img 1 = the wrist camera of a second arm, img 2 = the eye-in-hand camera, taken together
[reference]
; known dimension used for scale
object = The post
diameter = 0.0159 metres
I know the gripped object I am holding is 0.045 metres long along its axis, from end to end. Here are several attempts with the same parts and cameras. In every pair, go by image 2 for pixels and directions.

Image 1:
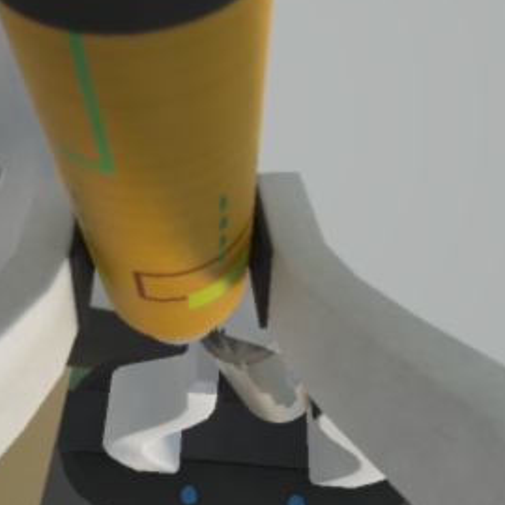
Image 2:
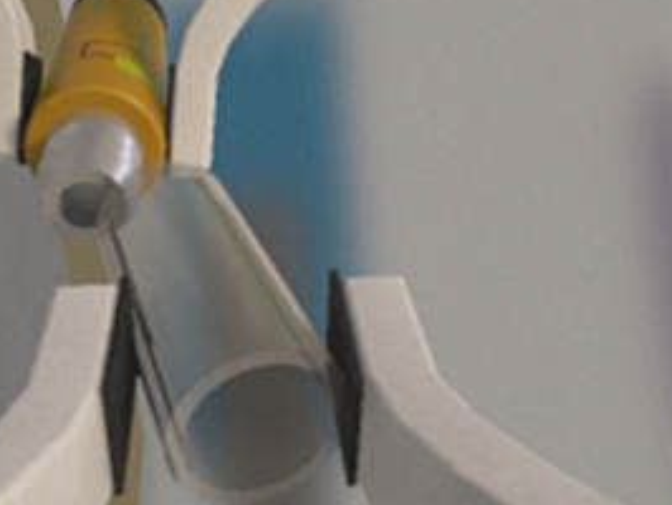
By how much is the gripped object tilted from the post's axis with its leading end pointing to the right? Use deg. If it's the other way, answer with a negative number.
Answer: -12
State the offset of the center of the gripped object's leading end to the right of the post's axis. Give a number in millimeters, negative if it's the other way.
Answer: +11.6
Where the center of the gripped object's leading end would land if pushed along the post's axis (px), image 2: (164, 210)

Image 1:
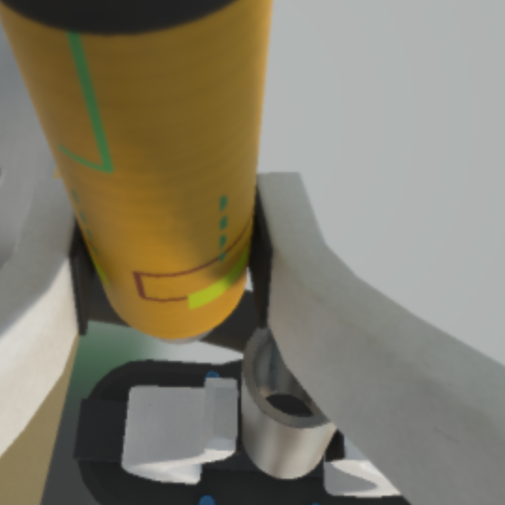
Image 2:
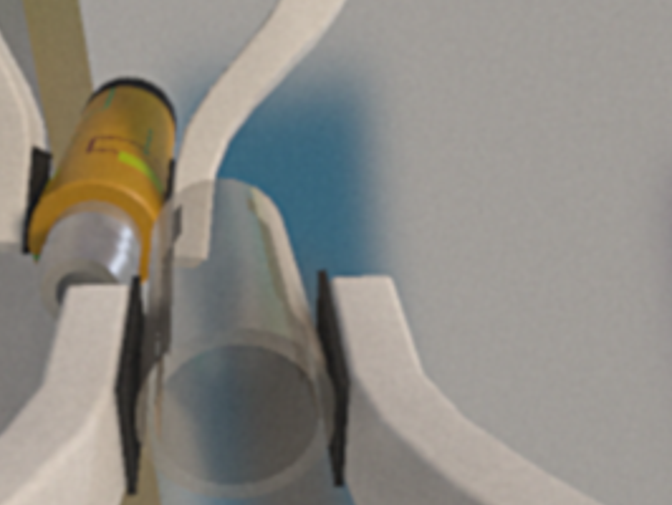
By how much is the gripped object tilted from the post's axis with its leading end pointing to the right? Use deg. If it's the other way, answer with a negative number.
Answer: -1
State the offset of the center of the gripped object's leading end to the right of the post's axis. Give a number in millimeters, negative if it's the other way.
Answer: +19.4
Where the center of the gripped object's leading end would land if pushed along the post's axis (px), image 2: (218, 237)

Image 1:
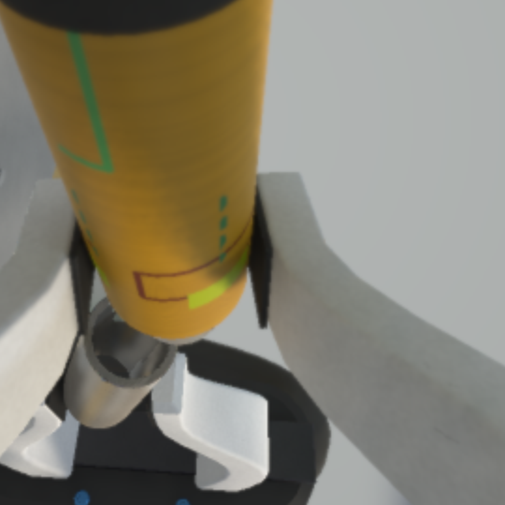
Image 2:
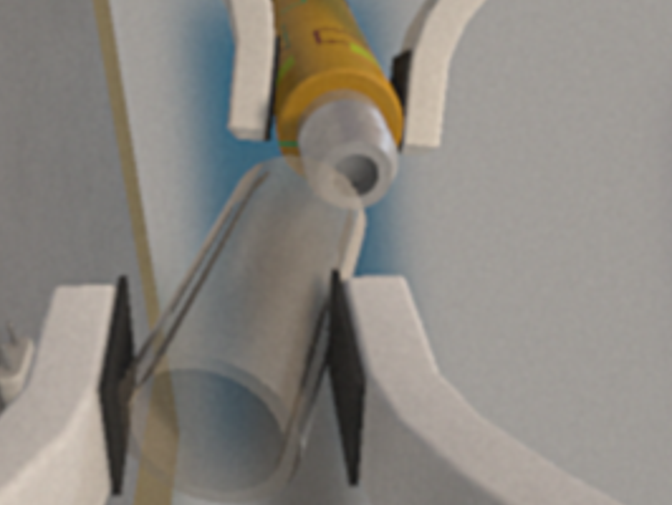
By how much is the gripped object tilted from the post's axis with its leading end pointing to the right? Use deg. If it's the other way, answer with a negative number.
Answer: +16
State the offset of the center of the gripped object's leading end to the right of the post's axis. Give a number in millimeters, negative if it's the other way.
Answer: -10.1
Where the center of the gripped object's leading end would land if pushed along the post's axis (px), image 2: (289, 171)

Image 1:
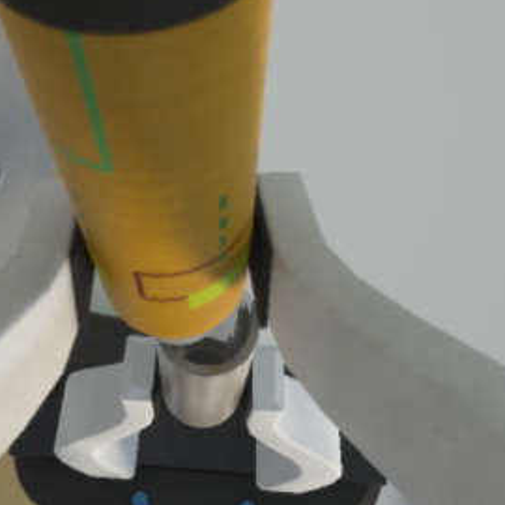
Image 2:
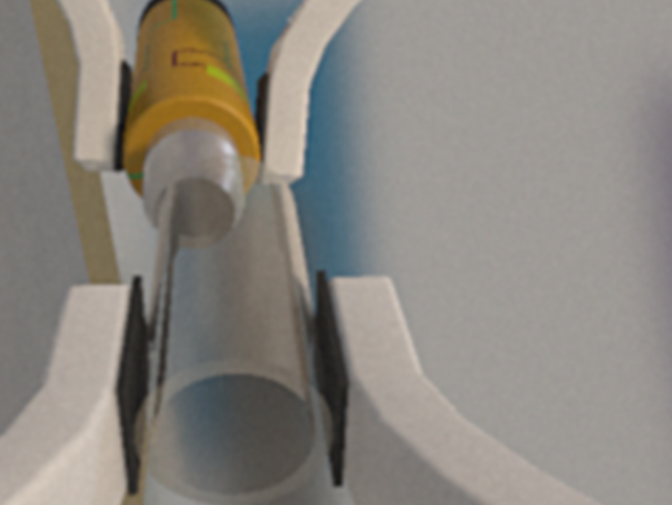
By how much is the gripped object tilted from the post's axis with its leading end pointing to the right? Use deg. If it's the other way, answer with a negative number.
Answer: +2
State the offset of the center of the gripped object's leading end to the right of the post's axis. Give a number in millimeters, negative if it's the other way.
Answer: +4.9
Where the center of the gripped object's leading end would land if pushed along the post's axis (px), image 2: (226, 206)

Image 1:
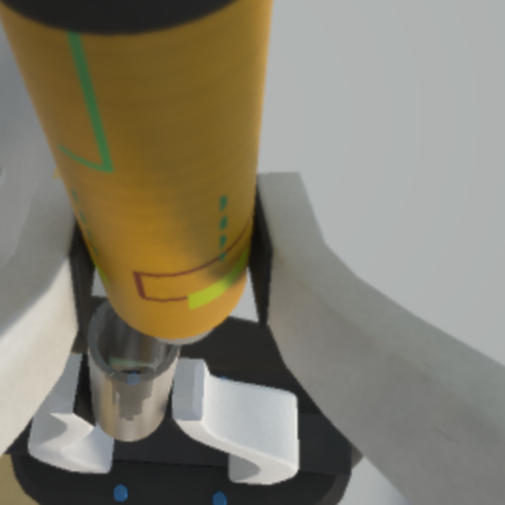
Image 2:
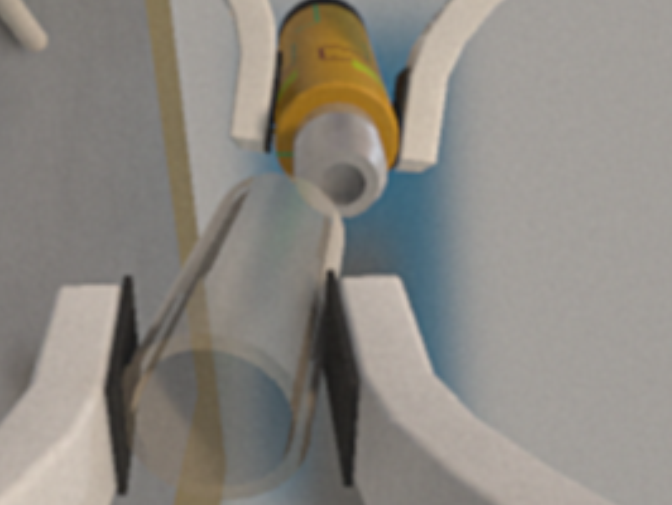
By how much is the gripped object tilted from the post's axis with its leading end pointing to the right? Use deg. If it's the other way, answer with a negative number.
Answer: +7
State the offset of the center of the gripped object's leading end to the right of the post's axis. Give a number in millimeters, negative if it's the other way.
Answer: -10.6
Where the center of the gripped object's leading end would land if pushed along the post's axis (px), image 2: (278, 185)
